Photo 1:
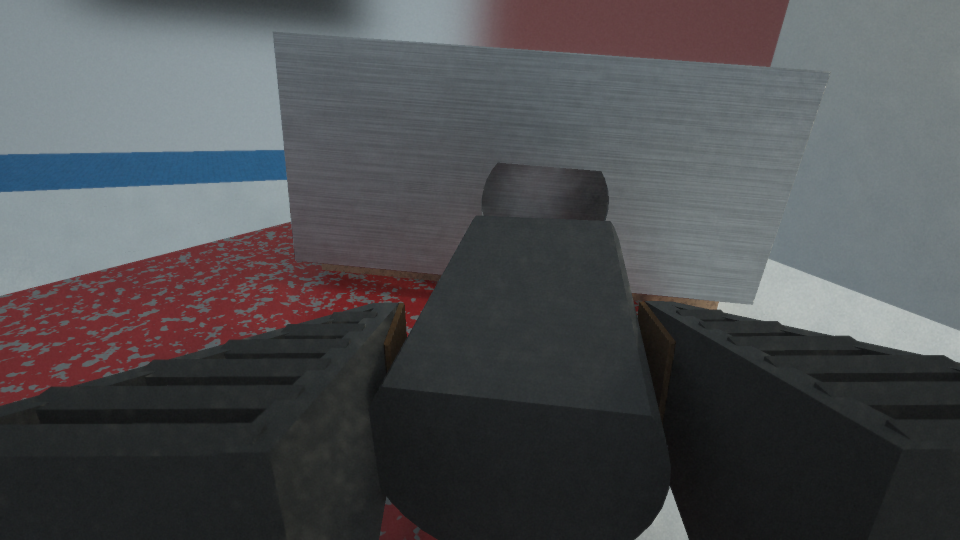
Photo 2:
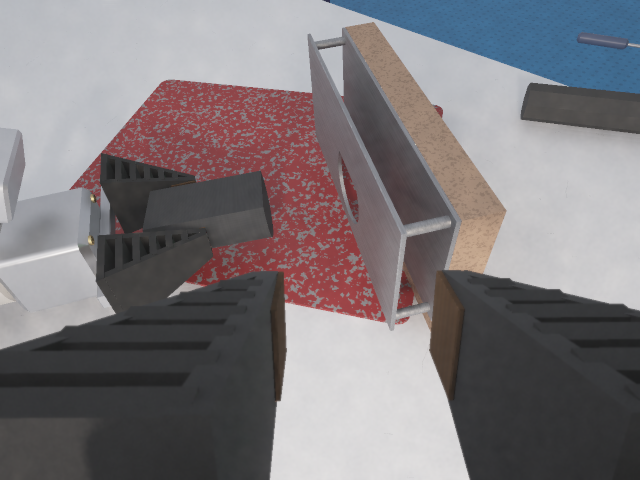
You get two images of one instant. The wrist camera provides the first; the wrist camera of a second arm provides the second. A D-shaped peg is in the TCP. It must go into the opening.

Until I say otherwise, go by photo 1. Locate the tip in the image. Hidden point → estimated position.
(539,260)

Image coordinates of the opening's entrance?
(544,205)

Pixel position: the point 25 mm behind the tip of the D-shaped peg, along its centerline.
(532,312)

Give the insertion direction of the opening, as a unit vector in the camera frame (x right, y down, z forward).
[0.08, -0.39, 0.92]

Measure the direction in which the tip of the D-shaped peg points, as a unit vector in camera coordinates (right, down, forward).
[0.17, -0.43, 0.89]

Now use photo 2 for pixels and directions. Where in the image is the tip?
(266,203)

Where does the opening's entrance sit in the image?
(347,187)

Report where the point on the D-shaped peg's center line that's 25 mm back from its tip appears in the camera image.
(222,211)

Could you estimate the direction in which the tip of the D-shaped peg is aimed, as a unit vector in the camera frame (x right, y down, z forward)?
[0.98, -0.19, 0.00]

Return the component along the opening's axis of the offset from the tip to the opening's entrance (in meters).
0.0469

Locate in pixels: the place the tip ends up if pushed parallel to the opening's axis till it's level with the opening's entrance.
(346,185)

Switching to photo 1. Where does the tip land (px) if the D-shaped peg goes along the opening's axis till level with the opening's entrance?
(535,208)

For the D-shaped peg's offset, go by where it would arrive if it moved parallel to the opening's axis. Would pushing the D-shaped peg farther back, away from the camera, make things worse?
Yes

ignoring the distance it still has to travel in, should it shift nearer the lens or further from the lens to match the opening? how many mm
nearer the lens, 0.7 mm

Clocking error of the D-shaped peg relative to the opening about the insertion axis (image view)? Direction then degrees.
CCW 4.4 deg

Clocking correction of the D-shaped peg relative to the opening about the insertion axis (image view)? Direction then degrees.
CW 4.4 deg

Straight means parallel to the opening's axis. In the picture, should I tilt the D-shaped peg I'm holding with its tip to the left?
Yes

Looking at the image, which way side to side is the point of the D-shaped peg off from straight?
Right

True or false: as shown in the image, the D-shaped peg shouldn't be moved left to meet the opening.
True

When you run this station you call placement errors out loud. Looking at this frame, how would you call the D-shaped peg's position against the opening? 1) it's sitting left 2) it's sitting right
1

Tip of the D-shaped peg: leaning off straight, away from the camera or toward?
Toward
